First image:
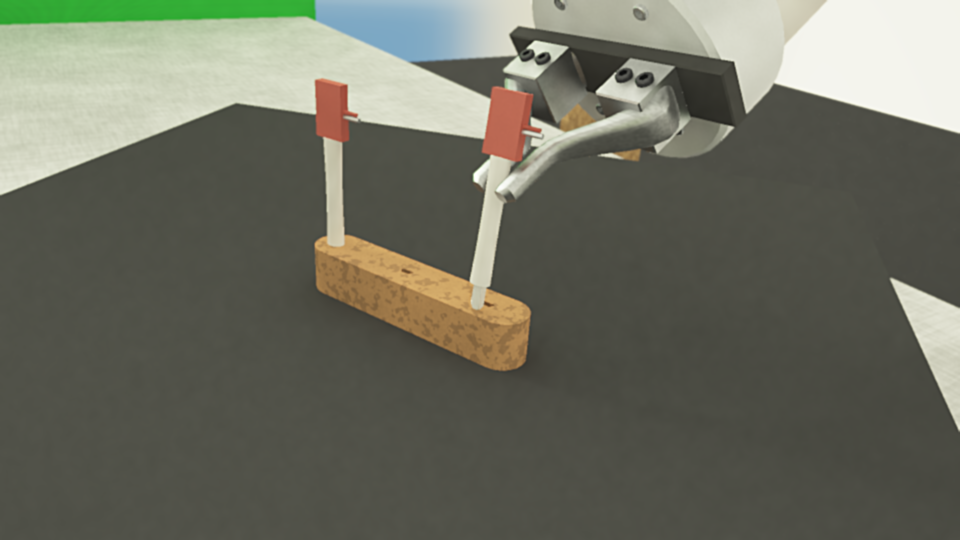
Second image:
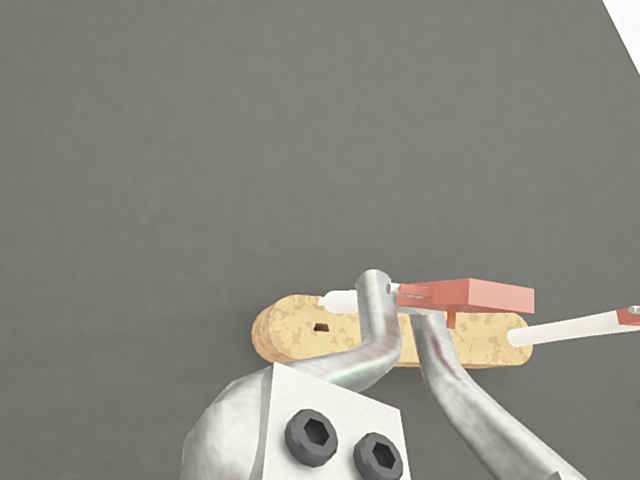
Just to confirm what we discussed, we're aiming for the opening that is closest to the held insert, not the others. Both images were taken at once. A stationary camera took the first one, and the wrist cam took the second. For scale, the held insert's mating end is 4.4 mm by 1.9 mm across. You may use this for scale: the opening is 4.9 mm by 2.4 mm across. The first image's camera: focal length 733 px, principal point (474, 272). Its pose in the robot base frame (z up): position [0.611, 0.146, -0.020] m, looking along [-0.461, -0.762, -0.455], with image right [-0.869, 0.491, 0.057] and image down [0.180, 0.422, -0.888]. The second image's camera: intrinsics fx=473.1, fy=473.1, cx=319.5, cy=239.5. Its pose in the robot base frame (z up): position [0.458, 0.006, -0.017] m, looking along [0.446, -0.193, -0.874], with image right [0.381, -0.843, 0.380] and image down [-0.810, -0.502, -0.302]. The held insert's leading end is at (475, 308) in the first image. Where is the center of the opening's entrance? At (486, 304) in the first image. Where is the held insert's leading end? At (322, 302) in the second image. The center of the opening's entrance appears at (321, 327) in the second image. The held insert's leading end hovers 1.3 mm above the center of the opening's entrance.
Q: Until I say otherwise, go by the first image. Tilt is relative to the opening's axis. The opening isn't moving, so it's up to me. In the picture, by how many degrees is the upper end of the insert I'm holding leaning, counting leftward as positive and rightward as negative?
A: -5°

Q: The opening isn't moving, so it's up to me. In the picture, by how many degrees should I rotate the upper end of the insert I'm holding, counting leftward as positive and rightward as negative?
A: 5°

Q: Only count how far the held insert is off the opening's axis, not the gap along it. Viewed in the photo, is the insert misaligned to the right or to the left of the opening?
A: Left

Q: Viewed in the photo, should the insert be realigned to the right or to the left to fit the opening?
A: Right

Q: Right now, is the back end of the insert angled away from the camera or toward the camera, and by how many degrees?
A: Away from the camera, 8 degrees

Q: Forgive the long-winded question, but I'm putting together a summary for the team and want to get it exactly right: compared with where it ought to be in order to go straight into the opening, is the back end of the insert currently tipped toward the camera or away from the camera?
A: Away

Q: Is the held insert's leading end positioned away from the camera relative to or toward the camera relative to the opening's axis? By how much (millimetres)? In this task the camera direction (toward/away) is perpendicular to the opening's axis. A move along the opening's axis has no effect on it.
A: Toward, 5.7 mm

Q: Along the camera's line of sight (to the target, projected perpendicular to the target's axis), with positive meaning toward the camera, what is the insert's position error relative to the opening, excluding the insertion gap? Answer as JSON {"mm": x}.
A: {"mm": 5.7}
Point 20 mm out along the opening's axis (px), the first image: (491, 249)
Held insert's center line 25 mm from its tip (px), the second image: (363, 301)
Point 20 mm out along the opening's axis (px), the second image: (353, 315)
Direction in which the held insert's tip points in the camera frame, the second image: [-0.38, 0.14, 0.92]
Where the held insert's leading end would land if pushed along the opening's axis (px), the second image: (320, 303)
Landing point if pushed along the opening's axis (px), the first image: (475, 311)

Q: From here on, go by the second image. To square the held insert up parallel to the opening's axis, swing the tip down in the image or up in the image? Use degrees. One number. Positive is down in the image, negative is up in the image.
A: 9

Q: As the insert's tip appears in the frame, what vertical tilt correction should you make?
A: Tip tilted down
